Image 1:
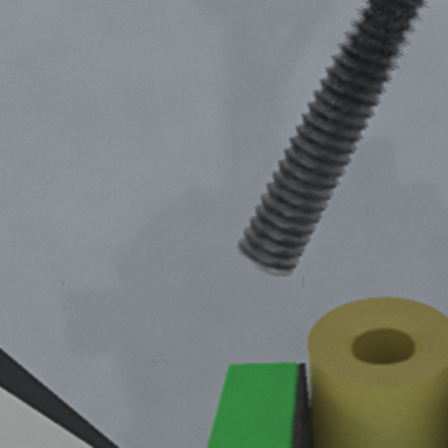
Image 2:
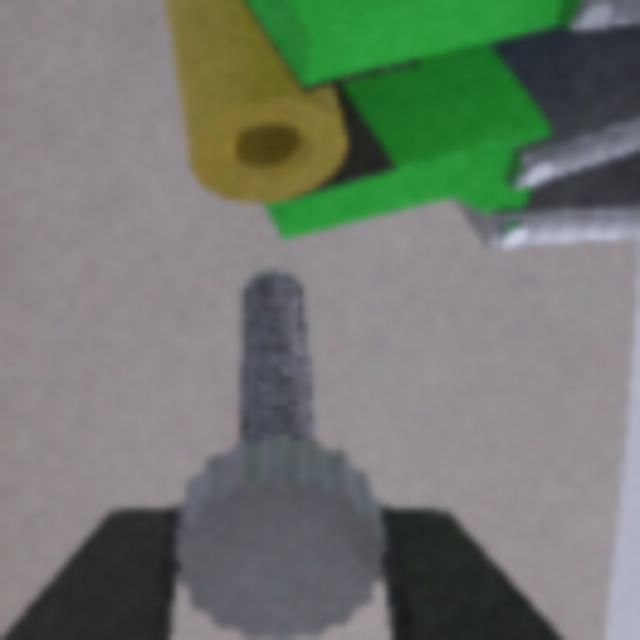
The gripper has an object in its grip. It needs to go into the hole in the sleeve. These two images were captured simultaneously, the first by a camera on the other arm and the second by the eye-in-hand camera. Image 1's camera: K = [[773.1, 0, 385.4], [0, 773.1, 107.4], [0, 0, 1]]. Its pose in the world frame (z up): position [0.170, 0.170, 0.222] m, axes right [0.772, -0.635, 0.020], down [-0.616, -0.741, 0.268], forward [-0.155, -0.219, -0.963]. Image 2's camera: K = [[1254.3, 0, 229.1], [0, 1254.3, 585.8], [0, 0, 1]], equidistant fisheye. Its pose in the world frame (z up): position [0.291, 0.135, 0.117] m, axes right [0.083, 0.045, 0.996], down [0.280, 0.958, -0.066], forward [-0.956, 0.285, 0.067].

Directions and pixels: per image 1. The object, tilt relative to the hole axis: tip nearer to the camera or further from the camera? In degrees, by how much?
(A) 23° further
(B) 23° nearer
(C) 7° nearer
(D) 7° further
C

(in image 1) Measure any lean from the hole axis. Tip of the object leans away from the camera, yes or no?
No

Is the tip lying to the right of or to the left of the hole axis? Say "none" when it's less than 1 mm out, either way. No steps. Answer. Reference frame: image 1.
left

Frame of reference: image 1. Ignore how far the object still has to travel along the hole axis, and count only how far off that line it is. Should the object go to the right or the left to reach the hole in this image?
The right

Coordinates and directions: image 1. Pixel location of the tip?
(264, 260)

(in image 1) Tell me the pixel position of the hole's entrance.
(383, 338)

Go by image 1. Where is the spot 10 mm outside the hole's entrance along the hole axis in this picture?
(381, 268)

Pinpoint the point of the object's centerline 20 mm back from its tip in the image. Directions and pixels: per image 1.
(337, 116)

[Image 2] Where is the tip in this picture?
(272, 295)

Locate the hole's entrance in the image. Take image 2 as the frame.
(268, 153)

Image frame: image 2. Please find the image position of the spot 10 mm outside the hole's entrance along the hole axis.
(281, 215)

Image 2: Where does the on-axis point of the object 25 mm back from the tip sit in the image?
(276, 397)

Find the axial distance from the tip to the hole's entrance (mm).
11.4 mm

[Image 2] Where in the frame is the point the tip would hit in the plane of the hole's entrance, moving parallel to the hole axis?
(259, 225)

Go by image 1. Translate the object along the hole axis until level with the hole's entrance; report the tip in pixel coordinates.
(270, 340)
